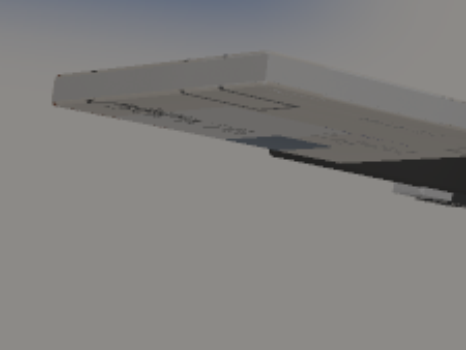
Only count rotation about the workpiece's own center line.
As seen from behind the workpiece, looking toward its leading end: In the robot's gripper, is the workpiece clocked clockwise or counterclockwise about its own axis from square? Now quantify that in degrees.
clockwise, 5°
